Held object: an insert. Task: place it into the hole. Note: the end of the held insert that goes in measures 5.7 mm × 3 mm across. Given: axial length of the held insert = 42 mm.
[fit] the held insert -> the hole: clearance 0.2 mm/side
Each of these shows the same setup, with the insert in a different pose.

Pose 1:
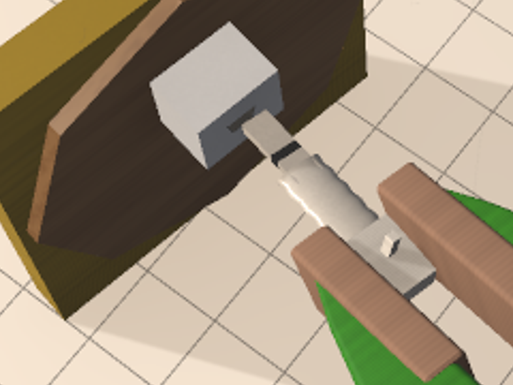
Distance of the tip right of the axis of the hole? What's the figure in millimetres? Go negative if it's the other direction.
1.1
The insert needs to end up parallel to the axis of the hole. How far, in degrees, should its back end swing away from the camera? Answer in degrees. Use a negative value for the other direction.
0
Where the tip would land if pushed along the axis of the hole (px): (246, 115)

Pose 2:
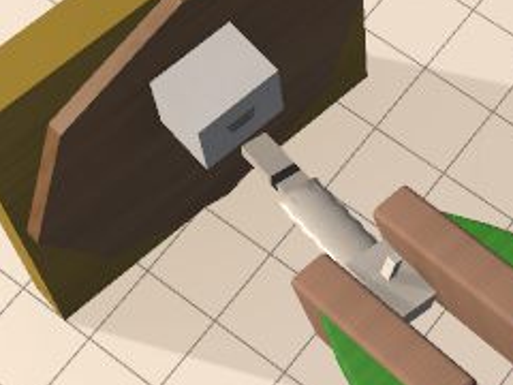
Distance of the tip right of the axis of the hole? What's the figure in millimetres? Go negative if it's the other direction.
-1.7
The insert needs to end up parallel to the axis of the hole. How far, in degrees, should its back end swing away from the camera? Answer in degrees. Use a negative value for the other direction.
0
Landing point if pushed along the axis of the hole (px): (236, 128)

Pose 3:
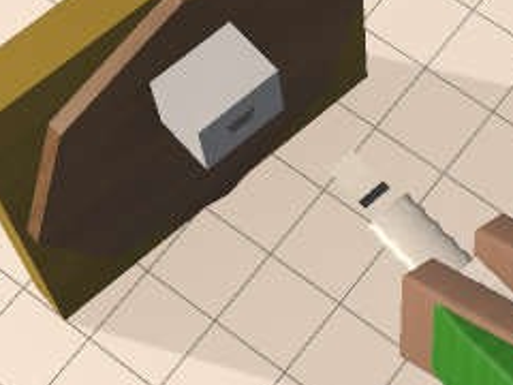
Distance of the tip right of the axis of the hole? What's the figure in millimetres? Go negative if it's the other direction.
7.0
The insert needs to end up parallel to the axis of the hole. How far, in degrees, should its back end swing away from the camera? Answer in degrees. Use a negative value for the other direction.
0
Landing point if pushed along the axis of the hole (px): (274, 96)

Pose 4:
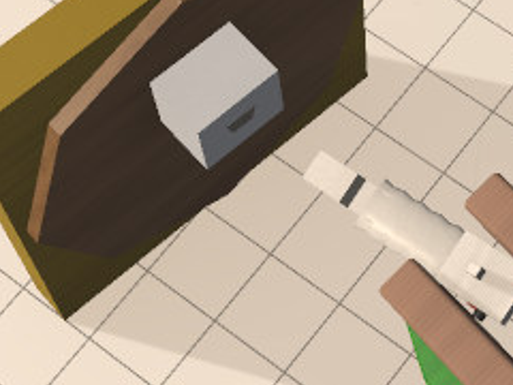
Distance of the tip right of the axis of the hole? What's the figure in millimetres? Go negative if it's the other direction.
3.4
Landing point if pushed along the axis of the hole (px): (253, 103)

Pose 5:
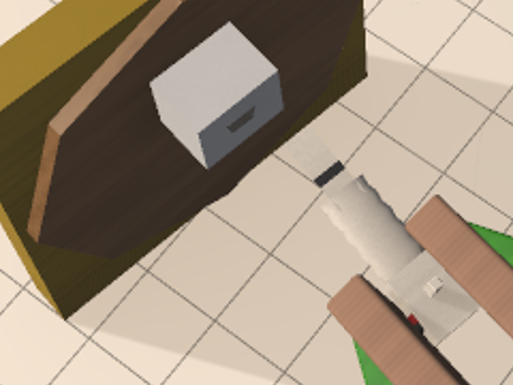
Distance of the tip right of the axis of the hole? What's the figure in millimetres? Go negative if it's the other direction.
4.5
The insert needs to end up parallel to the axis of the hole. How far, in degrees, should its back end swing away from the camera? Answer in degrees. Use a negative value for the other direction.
-12
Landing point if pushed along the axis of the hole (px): (253, 95)

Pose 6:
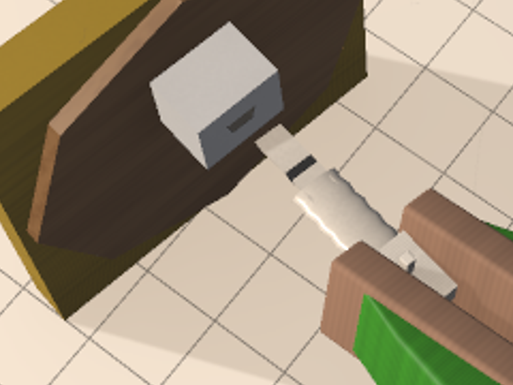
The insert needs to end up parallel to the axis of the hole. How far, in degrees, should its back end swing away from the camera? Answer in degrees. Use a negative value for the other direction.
0
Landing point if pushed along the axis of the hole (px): (240, 109)

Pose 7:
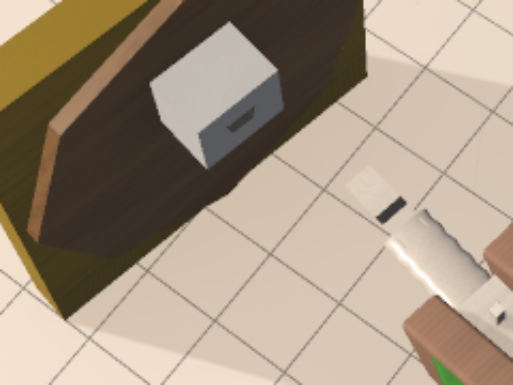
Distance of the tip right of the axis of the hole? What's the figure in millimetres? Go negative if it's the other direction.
7.3
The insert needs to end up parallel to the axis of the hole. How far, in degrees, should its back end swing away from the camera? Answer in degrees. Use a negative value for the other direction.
0
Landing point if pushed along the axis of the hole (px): (271, 91)

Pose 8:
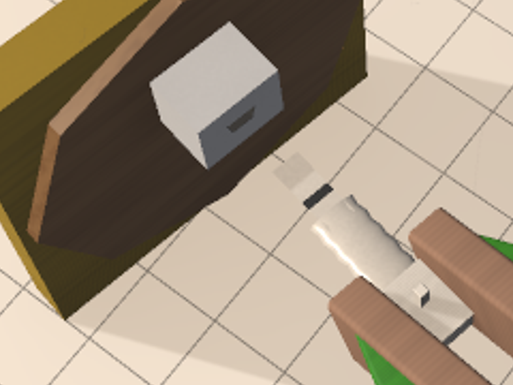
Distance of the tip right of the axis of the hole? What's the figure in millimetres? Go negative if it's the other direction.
0.0
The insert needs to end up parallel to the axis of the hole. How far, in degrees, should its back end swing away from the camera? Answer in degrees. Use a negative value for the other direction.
0
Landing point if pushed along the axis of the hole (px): (242, 120)
